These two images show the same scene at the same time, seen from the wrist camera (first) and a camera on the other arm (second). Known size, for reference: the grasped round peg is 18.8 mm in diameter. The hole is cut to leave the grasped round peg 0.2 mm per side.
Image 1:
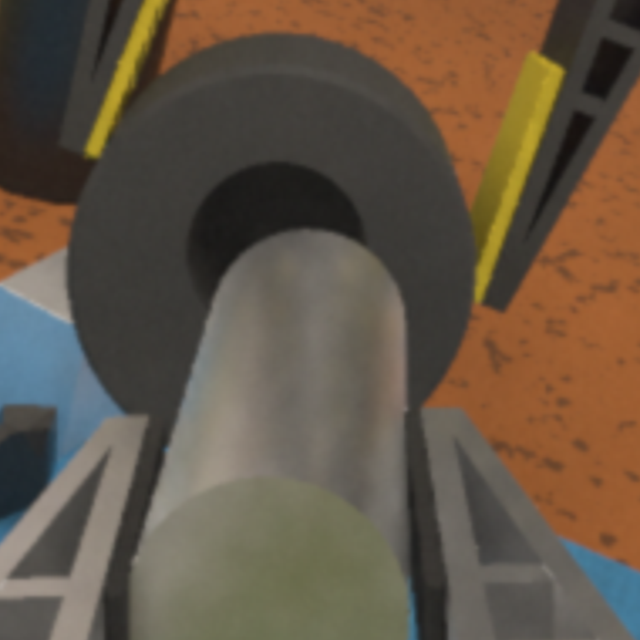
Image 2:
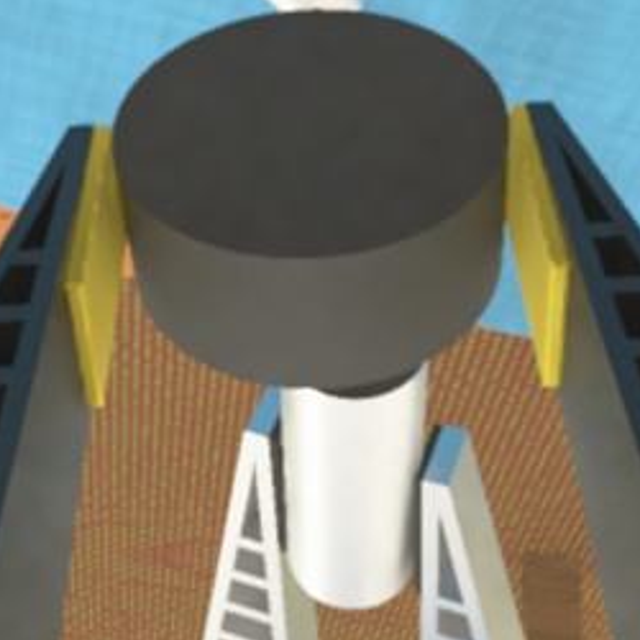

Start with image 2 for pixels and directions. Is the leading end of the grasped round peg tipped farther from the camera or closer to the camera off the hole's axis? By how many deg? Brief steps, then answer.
Leading end at [353, 339]
30 mm back along its center line: [352, 478]
If it were straight, that would be at [360, 487]
The difference has a component of 8.5 px farther from the camera
At about 5.98 px/mm, that's 8.5 / 5.98 = 1.4 mm
Its back end leans asin(1.4 / 30) = 3° that way, so its leading end points closer to the camera
=> 3° closer

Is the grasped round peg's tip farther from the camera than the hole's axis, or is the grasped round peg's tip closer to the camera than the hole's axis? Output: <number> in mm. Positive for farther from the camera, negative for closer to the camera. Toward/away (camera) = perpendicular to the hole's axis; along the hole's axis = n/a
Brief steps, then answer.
Image 2: leading end at [353, 339], hole at [315, 264]
Image 1: leading end at [308, 325], hole at [276, 252]
Let g be the gap along the axis, d the offset away from image 2's camera, and s the offset to the right in image 2
s ≈ 4.1 mm
In image 2 it looks 9.5 mm out along the axis: 0.71 g - 0.7 d + 0.01 s = 9.5
In image 1 it looks 6.5 mm out along the axis: 0.31 g + 0.92 d + 0.26 s = 6.5
Solving: g = 14.4 mm, d = 1.1 mm
=> 1.1

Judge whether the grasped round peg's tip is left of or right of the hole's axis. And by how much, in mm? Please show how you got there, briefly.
Leading end at [353, 339], hole at [315, 264]
Gap along the axis ≈ 14.4 mm
Pushed straight in, it lands at [349, 256]
Its miss has a component of 34.9 px right
Scale that way ≈ 8.44 px/mm
Offset = 34.9 / 8.44 = 4.1 mm
=> 4.1 mm right

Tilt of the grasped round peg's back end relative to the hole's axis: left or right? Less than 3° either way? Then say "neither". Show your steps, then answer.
Leading end at [353, 339]
30 mm back along its center line: [352, 478]
If it were straight, that would be at [360, 487]
The difference has a component of 7.2 px left
At about 7.21 px/mm, that's 7.2 / 7.21 = 1.0 mm
Its back end leans asin(1.0 / 30) = 2° that way, so its leading end points right
=> neither
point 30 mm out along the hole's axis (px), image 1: [266, 362]
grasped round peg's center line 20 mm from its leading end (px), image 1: [294, 421]
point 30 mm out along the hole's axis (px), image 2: [326, 428]
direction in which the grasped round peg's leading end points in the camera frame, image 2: [-0.03, -0.76, -0.65]
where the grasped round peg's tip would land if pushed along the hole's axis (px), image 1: [309, 275]
